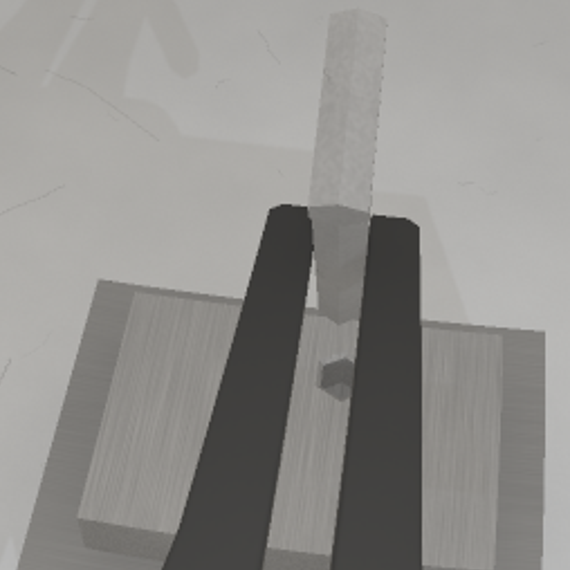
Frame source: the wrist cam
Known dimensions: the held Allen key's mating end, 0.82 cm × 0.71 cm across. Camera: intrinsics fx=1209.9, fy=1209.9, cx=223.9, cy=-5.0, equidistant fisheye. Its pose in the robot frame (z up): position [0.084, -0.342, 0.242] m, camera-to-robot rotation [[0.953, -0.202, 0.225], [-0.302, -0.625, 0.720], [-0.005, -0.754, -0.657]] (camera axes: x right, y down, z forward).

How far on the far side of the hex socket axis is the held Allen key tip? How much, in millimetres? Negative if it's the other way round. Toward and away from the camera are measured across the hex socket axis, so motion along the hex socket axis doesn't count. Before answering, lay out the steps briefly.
Bottom at (341, 302), hex socket at (343, 375)
Gap along the axis ≈ 21.7 mm
Pushed straight in, it lands at (332, 369)
Its miss has a component of 4.4 px farther from the camera
Scale that way ≈ 4.73 px/mm
Offset = 4.4 / 4.73 = 0.9 mm
Answer: 0.9

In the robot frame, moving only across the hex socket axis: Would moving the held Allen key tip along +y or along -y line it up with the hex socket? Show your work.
Move right ≈ 2.0 mm, along [0.89, -0.46, 0.00]
Move farther from the camera ≈ -0.9 mm, along [0.46, 0.89, 0.00]
y: 2.0 × -0.46 + -0.9 × 0.89 = -1.7 mm
Answer: -y

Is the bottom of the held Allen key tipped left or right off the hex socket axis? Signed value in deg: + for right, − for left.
1

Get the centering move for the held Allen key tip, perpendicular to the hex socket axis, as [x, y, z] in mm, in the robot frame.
[1.4, -1.8, 0.0]

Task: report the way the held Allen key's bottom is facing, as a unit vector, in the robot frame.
[0.19, 0.31, -0.93]

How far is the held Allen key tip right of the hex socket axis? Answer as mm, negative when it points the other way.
-2.0

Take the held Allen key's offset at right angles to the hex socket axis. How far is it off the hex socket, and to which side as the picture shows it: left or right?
2.0 mm to the left

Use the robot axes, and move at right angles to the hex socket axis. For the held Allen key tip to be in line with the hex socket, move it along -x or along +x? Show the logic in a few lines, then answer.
Move right ≈ 2.0 mm, along [0.89, -0.46, 0.00]
Move farther from the camera ≈ -0.9 mm, along [0.46, 0.89, 0.00]
x: 2.0 × 0.89 + -0.9 × 0.46 = 1.4 mm
Answer: +x

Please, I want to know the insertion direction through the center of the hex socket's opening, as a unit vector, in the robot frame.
[0.00, 0.00, -1.00]

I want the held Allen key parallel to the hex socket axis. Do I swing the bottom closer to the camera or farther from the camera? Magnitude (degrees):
closer, 21°

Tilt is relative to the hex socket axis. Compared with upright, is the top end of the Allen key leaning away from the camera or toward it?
toward
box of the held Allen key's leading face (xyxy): [321, 282, 360, 321]
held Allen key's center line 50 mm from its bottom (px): (341, 209)
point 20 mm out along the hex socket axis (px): (352, 313)
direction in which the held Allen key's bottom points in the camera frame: [0.09, 0.47, 0.88]
